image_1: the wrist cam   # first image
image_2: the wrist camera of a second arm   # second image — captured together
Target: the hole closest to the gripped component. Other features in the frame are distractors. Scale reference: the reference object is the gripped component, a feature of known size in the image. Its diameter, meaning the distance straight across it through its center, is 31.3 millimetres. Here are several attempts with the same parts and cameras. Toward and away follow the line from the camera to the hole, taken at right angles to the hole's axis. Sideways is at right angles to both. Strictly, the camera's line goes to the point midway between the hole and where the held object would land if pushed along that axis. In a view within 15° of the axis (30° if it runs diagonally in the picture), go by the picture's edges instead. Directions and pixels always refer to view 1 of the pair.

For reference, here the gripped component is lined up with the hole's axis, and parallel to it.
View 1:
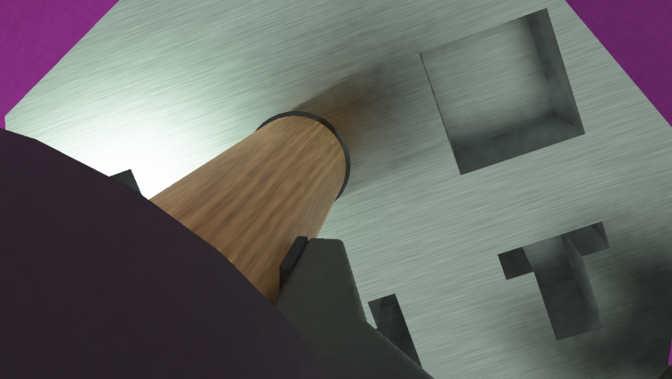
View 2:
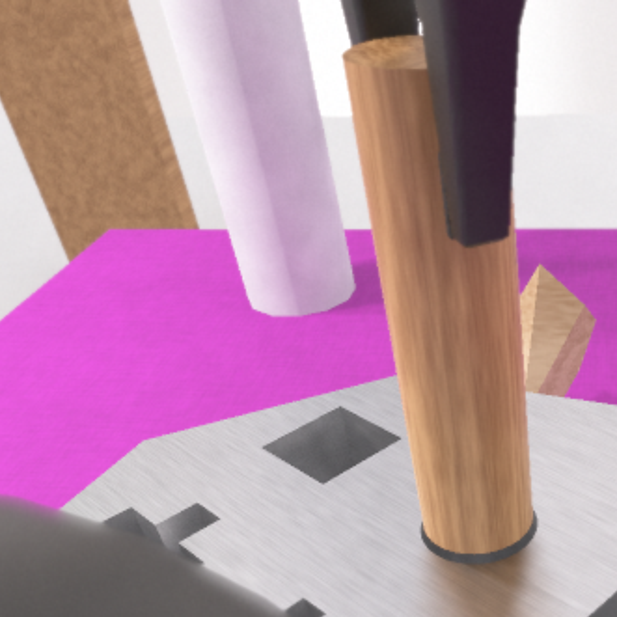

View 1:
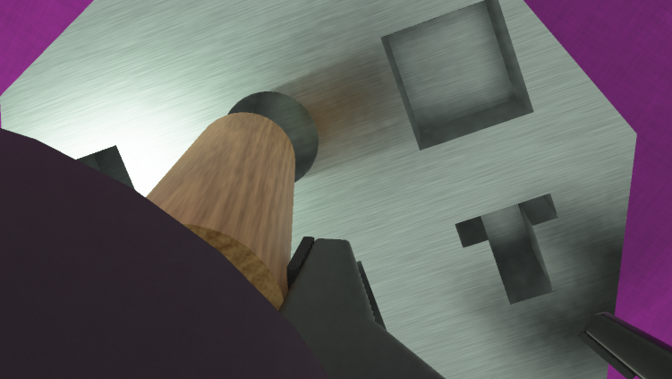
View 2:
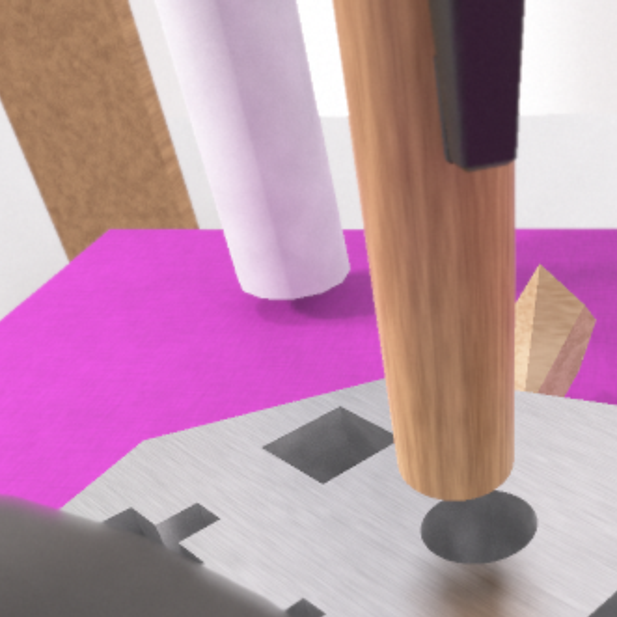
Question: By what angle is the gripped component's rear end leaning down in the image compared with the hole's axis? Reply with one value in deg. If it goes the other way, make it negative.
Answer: 0.8

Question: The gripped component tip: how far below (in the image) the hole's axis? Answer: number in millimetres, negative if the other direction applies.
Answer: 3.2
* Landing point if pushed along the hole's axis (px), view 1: (261, 149)

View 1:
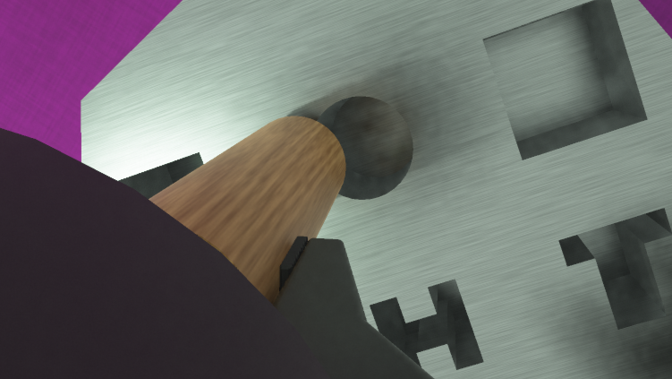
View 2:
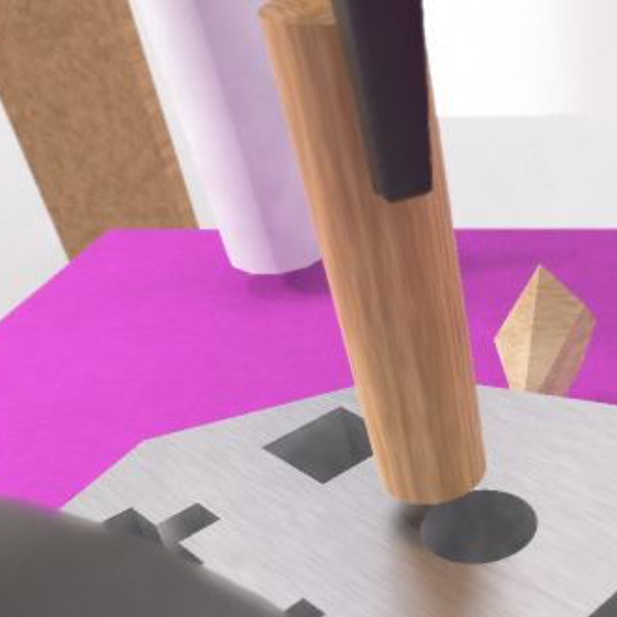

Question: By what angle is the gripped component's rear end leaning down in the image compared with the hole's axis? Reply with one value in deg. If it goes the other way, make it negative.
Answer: 2.8

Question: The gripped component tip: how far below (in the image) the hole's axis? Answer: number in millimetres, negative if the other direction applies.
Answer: 4.4
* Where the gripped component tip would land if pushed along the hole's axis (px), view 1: (302, 161)

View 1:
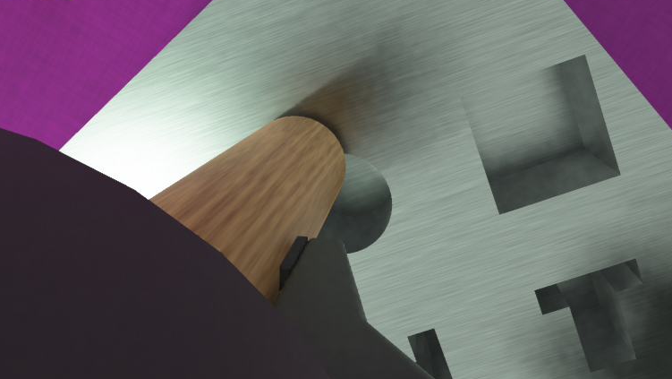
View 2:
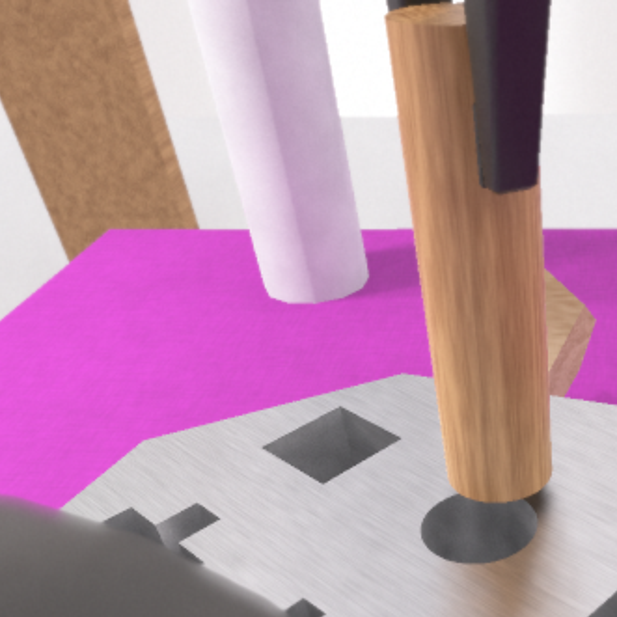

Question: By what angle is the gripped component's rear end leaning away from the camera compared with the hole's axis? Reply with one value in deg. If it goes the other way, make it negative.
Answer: 0.0

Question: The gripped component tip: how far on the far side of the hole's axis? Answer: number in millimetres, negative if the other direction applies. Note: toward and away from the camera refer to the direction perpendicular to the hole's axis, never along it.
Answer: -6.0
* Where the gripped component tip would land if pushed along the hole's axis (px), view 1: (298, 162)
